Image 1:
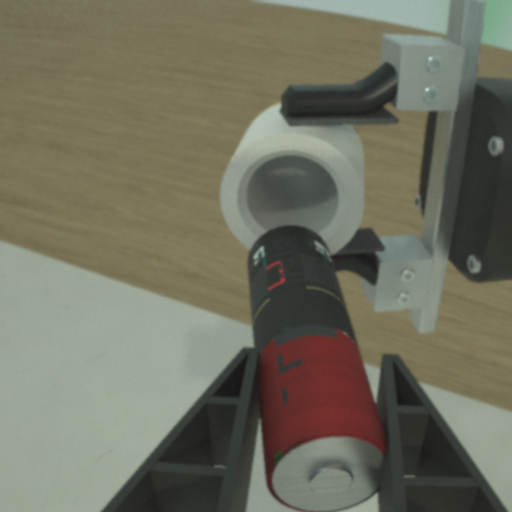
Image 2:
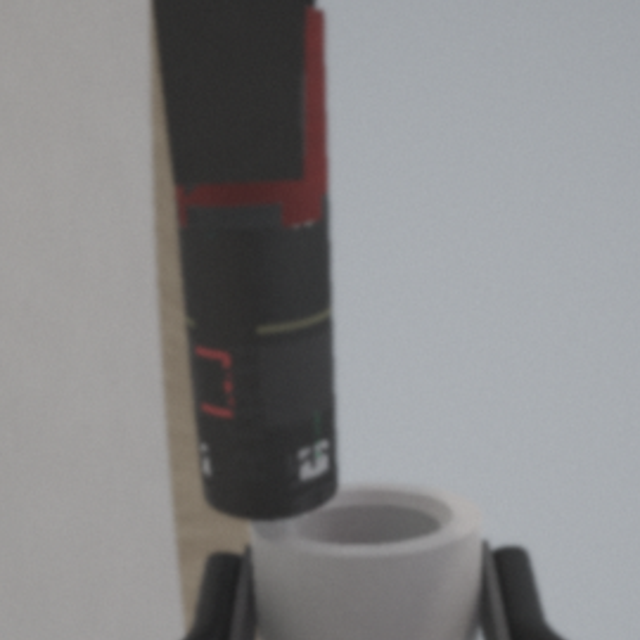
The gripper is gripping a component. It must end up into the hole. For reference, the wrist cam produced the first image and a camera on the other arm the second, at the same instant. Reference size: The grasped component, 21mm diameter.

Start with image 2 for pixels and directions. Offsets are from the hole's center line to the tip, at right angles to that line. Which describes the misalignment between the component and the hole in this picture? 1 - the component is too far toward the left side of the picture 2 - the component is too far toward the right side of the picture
1
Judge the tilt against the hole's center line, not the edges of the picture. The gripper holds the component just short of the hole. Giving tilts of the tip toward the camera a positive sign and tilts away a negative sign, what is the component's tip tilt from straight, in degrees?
-12°
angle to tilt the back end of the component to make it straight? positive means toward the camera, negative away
-12°
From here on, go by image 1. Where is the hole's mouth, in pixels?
(291, 201)
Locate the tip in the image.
(288, 261)
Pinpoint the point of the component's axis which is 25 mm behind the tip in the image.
(299, 318)
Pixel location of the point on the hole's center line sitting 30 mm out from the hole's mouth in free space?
(276, 262)
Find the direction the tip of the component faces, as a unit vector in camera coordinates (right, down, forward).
[-0.10, -0.58, 0.81]
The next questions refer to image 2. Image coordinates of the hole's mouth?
(365, 514)
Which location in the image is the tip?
(270, 488)
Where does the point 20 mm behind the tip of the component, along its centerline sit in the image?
(262, 366)
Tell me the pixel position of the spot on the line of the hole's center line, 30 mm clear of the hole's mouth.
(360, 320)
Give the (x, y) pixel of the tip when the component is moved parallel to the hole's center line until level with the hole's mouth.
(272, 517)
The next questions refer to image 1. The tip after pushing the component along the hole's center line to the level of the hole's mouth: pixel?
(290, 252)
